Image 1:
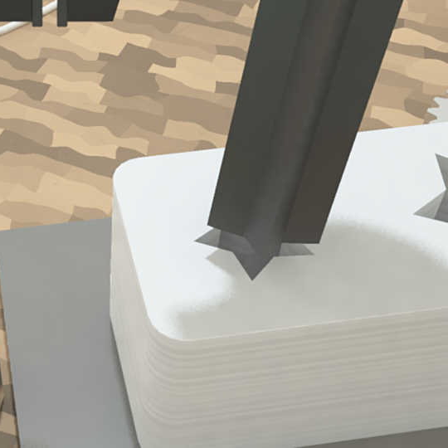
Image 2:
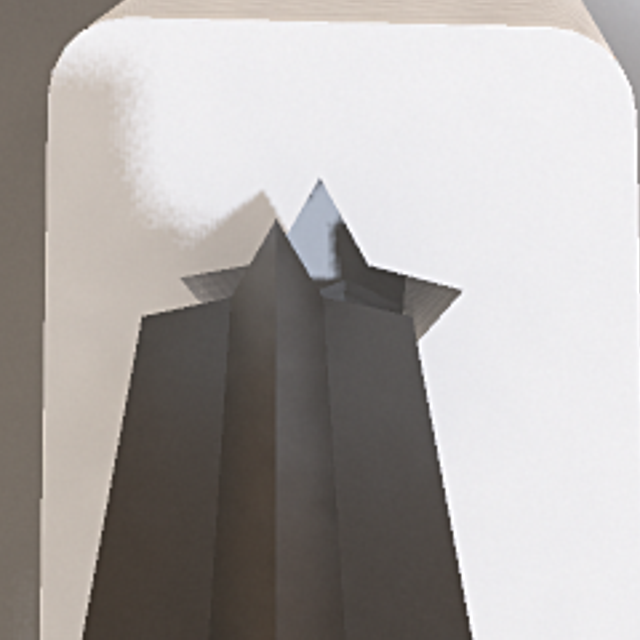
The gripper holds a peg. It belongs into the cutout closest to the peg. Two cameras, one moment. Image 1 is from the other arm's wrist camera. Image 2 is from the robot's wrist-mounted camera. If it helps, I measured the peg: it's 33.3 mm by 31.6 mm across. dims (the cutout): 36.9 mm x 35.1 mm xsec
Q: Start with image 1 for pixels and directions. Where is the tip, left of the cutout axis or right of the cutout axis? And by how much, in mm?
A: Right, 1.8 mm
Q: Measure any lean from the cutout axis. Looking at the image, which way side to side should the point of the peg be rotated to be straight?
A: Right
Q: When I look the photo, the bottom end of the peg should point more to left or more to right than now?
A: right
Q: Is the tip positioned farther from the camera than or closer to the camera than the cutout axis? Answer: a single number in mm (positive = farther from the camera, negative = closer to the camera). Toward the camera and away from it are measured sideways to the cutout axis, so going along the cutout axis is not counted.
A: -4.3
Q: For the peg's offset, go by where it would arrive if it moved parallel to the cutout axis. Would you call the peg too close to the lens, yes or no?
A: Yes
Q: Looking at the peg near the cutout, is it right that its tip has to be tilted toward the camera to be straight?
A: No
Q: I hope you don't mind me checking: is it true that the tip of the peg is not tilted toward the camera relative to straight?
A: No
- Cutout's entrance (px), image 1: [253, 233]
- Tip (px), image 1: [261, 226]
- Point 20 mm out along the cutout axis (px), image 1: [263, 188]
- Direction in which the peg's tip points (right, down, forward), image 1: [-0.07, 0.77, 0.64]
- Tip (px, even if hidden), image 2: [277, 355]
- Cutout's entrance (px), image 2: [320, 332]
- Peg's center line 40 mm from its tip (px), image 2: [277, 566]
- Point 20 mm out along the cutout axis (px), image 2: [306, 397]
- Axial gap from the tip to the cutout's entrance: 8.5 mm
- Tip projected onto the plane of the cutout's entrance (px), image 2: [284, 329]
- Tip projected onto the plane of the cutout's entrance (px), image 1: [257, 244]
